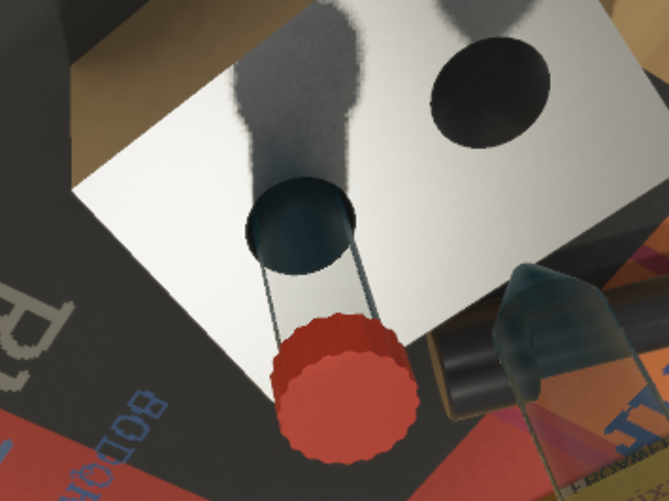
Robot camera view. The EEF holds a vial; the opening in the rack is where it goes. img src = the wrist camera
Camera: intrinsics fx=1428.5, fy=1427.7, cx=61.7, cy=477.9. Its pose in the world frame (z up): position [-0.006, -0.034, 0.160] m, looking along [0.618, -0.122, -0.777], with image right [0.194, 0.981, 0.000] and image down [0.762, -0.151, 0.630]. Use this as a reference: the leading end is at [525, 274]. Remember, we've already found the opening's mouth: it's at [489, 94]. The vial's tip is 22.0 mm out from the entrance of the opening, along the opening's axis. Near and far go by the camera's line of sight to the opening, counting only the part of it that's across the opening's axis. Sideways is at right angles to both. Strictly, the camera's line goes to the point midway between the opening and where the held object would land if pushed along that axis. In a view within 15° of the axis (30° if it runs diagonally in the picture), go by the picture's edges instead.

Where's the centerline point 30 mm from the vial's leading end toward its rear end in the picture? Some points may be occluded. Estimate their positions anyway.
[629, 485]

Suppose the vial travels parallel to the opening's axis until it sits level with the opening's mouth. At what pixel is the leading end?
[470, 161]

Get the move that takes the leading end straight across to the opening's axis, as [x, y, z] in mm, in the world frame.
[-7.0, 2.0, 0.0]

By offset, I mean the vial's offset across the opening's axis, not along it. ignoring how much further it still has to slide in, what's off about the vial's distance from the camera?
it's too far

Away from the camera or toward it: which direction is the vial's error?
Away from the camera.

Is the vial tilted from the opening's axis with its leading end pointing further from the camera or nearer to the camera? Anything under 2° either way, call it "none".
none

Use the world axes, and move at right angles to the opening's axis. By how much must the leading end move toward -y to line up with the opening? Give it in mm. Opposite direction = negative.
-2

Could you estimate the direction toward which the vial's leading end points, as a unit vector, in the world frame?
[0.01, 0.00, -1.00]

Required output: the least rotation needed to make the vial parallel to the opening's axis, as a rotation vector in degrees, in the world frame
[0, 0, 0]

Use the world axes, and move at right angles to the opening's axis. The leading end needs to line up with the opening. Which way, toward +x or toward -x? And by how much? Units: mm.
-x, 7 mm
